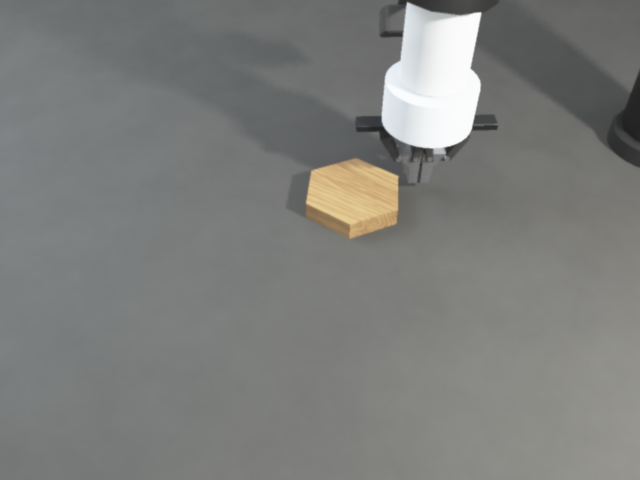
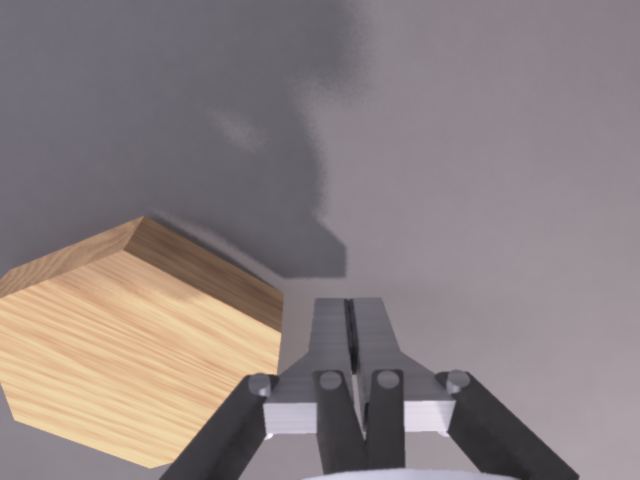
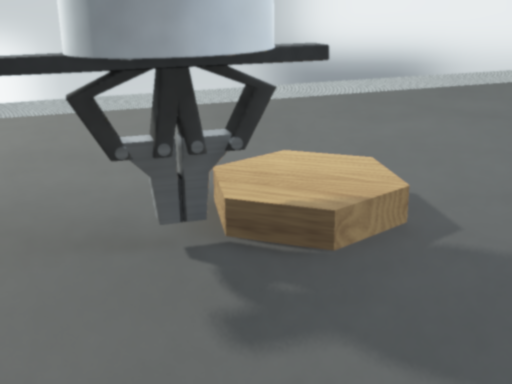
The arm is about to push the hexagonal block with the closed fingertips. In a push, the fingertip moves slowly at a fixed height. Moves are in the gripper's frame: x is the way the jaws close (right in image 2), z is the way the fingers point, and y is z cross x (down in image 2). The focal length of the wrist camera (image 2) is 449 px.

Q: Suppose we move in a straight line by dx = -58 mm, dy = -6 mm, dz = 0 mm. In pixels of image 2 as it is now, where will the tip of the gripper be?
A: (129, 297)

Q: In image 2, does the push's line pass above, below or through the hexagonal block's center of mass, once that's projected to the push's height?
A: Above it

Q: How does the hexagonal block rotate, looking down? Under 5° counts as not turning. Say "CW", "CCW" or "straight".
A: CCW

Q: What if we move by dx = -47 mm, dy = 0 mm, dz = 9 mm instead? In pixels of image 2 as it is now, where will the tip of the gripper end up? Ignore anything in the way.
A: (183, 293)

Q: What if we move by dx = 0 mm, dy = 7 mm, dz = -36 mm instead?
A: (358, 452)
